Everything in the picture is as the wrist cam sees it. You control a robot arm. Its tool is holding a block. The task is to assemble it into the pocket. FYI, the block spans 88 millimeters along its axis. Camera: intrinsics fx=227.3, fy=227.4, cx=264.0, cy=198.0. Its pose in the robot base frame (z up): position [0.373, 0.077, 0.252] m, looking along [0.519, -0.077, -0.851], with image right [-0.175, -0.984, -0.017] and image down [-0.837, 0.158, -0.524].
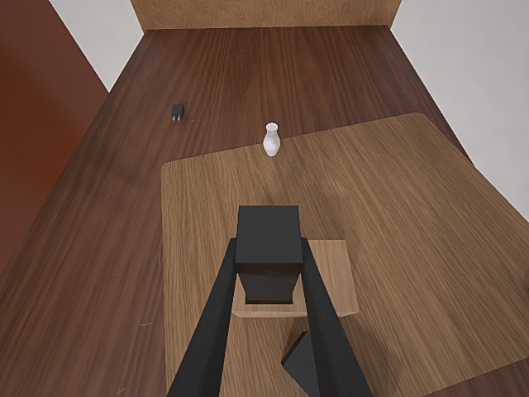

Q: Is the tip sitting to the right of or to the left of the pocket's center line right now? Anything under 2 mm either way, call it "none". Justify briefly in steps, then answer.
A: Tip at (268, 279), pocket at (268, 279)
Gap along the axis ≈ 1.0 mm
Pushed straight in, it lands at (268, 279)
Its miss has a component of 0.1 px left
Scale that way ≈ 1.2 px/mm
Offset = 0.1 / 1.2 = 0.1 mm
So: none
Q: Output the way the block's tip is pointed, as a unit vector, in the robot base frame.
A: [-0.05, 0.01, -1.00]
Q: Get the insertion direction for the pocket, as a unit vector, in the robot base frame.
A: [0.00, 0.00, -1.00]
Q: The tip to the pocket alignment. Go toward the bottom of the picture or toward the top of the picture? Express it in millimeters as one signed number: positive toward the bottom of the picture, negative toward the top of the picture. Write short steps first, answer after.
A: Tip at (268, 279), pocket at (268, 279)
Gap along the axis ≈ 1.0 mm
Pushed straight in, it lands at (268, 279)
Its miss has a component of 0.0 px toward the top of the picture
Scale that way ≈ 1.24 px/mm
Offset = 0.0 / 1.24 = 0.0 mm
So: 0.0
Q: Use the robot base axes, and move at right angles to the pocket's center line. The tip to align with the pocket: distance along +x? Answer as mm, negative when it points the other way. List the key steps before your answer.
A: Move right ≈ 0.1 mm, along [-0.17, -0.98, 0.00]
Move toward the bottom of the picture ≈ 0.0 mm, along [-0.98, 0.17, 0.00]
x: 0.1 × -0.17 + 0.0 × -0.98 = 0.0 mm
So: 0.0
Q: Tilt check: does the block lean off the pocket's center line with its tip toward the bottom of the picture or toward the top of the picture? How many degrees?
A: 3° down
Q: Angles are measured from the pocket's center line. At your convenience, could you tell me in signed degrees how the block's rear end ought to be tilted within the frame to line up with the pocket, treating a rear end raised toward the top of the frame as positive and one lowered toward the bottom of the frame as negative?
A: -3°
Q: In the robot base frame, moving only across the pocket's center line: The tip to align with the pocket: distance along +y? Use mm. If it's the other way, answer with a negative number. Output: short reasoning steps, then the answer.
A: Move right ≈ 0.1 mm, along [-0.17, -0.98, 0.00]
Move toward the bottom of the picture ≈ 0.0 mm, along [-0.98, 0.17, 0.00]
y: 0.1 × -0.98 + 0.0 × 0.17 = -0.1 mm
So: -0.1
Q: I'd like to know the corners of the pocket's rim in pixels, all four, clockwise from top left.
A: (247, 257), (290, 257), (292, 304), (244, 304)
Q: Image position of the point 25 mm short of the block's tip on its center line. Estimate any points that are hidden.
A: (268, 270)
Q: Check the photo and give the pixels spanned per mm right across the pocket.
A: 1.2
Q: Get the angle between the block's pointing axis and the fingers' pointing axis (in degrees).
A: 58
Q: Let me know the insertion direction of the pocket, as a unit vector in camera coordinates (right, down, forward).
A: [0.02, 0.52, 0.85]
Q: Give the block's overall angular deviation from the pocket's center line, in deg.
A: 3
